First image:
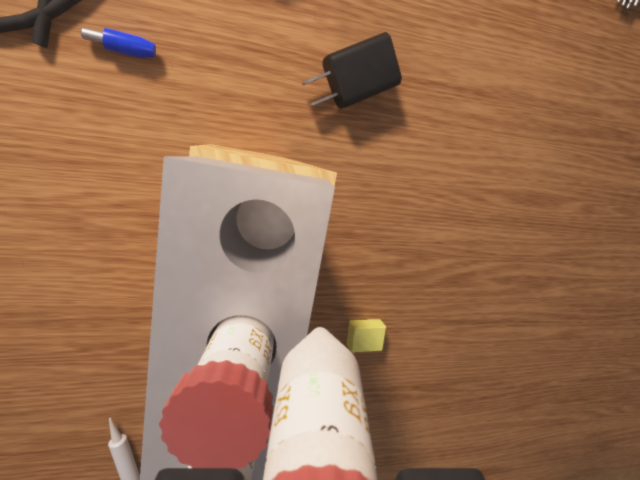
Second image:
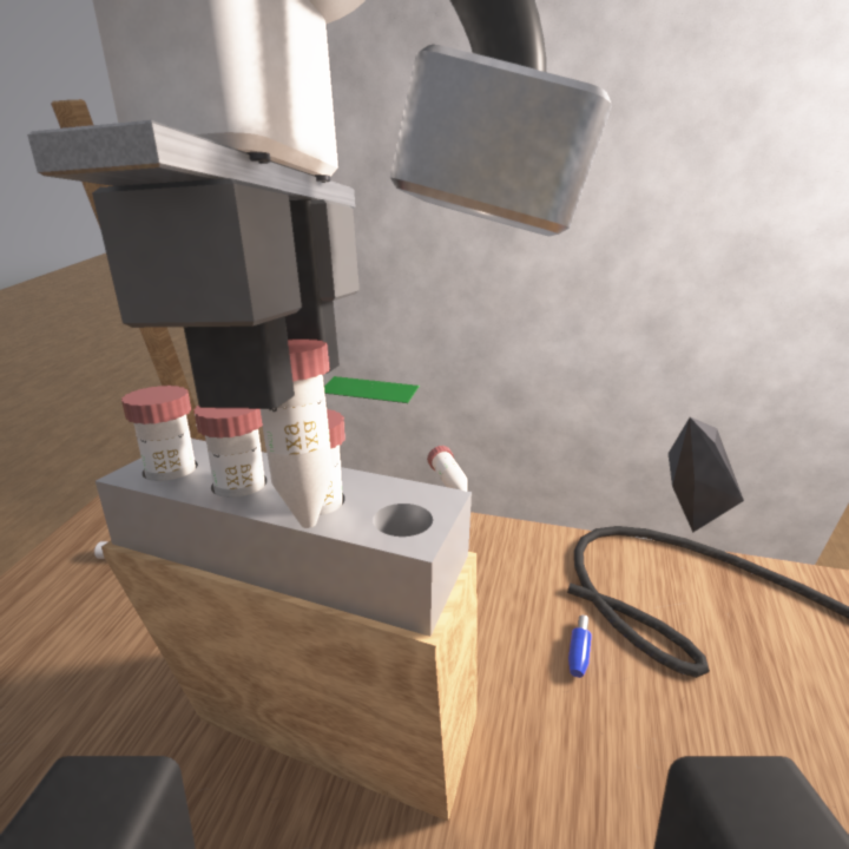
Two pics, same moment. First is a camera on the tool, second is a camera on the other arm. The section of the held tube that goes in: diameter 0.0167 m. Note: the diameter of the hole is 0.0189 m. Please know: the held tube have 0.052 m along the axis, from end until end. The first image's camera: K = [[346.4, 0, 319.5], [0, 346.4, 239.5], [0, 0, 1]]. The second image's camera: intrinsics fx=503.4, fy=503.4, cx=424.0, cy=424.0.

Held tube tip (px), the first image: [320, 334]
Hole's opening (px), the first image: [257, 237]
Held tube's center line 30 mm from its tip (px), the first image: [320, 431]
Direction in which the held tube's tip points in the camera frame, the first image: [0.00, -0.29, 0.96]
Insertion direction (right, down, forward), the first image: [-0.05, -0.24, 0.97]
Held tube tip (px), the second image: [308, 524]
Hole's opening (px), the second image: [403, 519]
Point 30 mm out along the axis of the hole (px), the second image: [402, 431]
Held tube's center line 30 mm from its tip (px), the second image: [295, 426]
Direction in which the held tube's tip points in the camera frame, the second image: [0.04, 0.94, 0.33]
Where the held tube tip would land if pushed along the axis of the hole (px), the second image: [309, 539]
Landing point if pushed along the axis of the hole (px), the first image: [319, 324]
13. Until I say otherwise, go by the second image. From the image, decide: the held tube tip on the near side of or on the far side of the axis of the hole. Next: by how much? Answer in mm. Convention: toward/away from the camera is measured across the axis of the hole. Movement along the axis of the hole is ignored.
Near side, 7.0 mm
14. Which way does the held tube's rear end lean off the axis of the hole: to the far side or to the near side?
Far side
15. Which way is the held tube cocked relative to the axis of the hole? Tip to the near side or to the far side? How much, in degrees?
Near side, 4°
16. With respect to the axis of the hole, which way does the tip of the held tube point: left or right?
Right
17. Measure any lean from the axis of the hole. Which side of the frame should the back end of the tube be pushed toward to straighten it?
Right
